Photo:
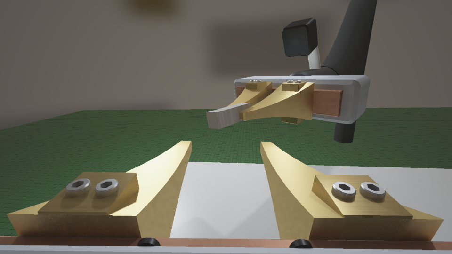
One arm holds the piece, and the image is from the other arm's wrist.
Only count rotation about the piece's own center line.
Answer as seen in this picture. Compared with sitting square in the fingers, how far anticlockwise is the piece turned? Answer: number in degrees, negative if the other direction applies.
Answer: 7.4
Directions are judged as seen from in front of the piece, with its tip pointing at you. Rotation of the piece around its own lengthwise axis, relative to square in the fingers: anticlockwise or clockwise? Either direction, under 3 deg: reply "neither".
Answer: Anticlockwise
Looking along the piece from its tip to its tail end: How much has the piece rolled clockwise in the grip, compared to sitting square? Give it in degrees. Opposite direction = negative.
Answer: -7.4
